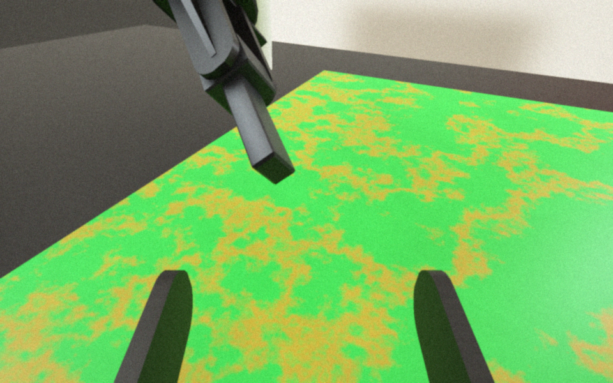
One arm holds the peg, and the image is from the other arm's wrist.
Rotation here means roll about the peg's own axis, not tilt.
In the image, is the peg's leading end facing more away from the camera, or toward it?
toward
